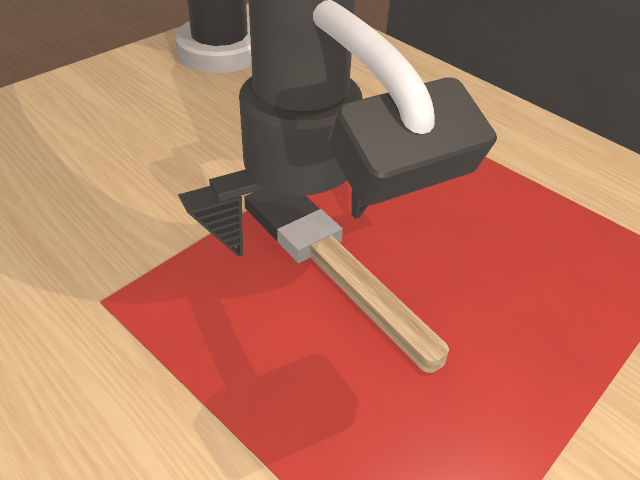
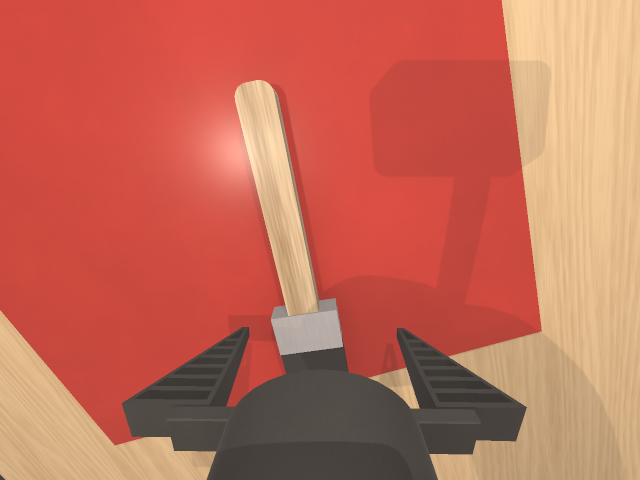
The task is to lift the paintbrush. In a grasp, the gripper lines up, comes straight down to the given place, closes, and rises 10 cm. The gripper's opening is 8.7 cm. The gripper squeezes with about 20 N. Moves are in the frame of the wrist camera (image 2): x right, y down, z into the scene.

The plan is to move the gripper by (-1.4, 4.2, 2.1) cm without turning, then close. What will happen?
It's held firmly, and lifts cleanly.
